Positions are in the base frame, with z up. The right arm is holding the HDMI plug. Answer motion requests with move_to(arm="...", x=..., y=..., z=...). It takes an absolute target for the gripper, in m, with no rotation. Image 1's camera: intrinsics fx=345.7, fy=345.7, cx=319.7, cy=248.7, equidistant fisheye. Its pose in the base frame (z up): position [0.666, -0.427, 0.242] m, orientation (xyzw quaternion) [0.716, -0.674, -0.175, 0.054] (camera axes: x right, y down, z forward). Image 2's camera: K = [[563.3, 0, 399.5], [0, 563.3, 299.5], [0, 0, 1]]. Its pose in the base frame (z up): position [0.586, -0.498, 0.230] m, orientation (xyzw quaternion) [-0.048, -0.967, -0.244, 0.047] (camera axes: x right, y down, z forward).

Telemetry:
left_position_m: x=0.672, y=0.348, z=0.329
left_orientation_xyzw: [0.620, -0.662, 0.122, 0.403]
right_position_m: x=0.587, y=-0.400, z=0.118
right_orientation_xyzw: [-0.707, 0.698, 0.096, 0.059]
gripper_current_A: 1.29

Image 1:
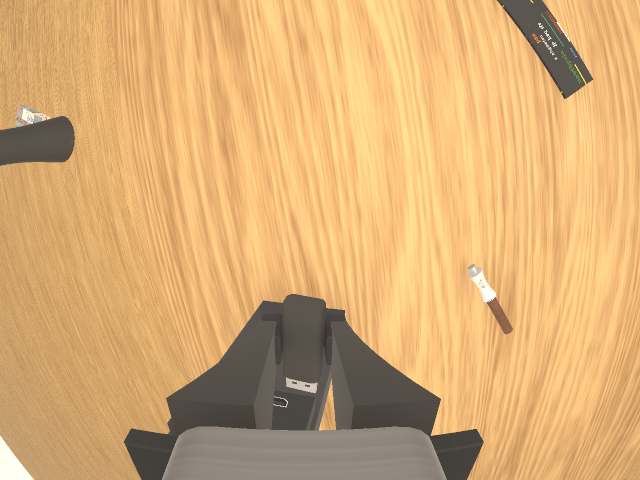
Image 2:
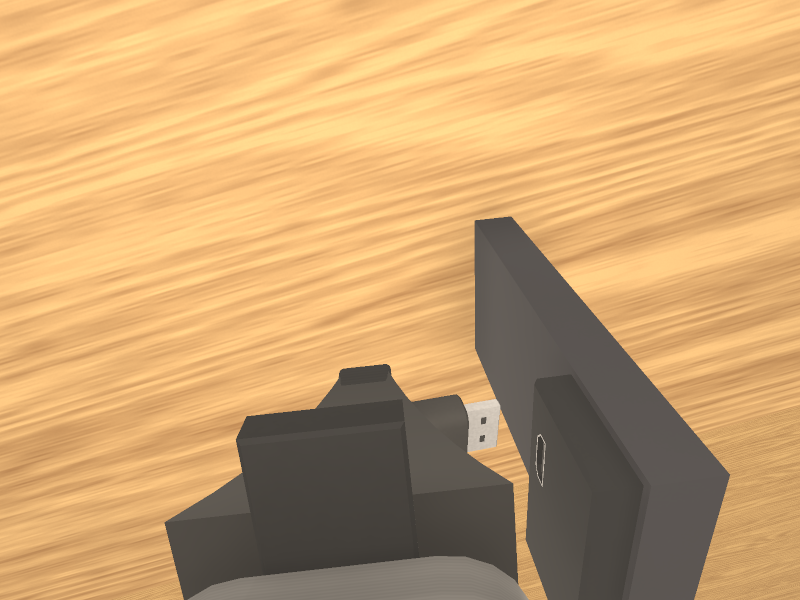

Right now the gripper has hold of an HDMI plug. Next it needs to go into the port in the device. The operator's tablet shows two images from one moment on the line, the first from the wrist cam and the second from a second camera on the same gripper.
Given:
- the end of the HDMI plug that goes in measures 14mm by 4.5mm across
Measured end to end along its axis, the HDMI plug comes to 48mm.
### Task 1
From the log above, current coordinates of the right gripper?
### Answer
x=0.587, y=-0.400, z=0.118

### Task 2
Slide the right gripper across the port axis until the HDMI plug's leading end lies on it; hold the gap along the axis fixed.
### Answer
move_to(arm="right", x=0.587, y=-0.385, z=0.118)
